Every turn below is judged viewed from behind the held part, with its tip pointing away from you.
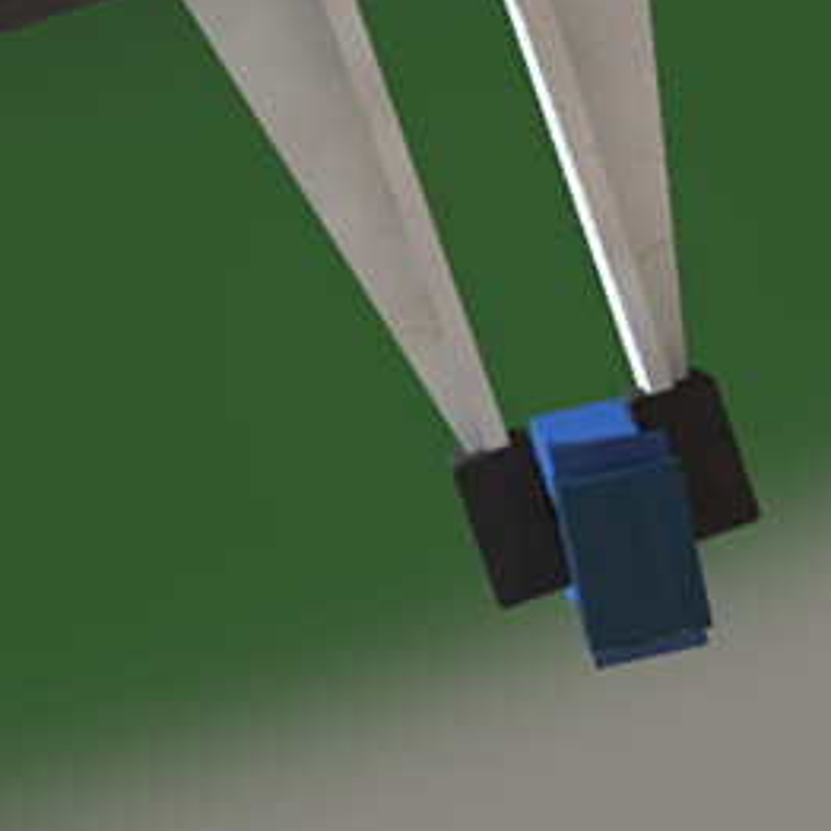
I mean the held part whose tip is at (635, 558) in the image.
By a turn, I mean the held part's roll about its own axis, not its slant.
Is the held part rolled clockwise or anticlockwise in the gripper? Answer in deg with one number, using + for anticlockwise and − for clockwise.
7
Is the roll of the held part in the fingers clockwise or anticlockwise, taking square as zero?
anticlockwise
